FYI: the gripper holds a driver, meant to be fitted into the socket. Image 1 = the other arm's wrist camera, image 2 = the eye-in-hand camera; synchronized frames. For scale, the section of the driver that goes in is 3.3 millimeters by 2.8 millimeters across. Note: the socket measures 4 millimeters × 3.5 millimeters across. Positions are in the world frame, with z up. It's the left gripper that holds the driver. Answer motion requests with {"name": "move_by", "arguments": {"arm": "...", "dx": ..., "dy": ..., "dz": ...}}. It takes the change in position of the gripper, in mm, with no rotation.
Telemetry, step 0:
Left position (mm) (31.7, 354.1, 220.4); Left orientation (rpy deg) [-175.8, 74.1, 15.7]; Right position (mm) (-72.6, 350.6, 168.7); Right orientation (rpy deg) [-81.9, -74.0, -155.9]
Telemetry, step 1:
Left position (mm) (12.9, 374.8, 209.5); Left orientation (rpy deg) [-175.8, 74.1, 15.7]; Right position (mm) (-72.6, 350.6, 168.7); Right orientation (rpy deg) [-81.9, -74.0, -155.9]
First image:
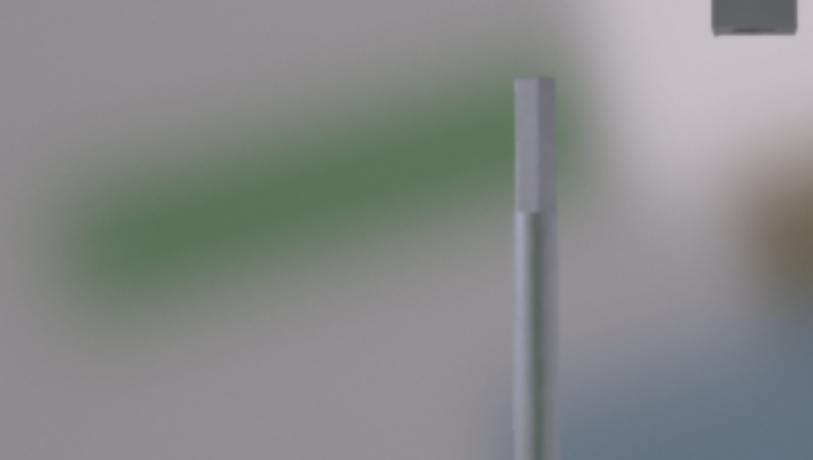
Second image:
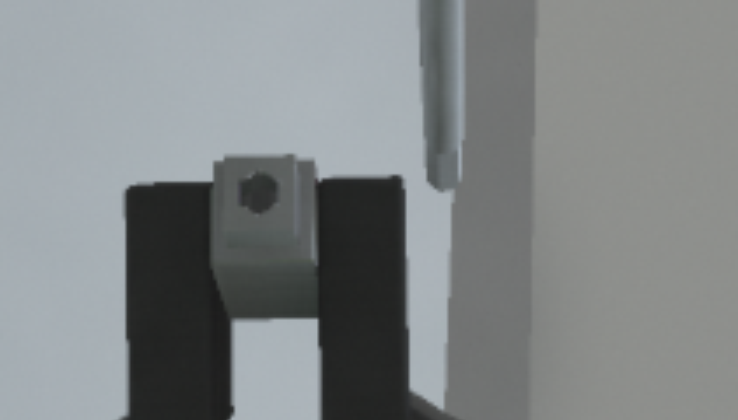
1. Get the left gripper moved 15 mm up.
{"name": "move_by", "arguments": {"arm": "left", "dx": 0.0, "dy": 0.0, "dz": 15.0}}
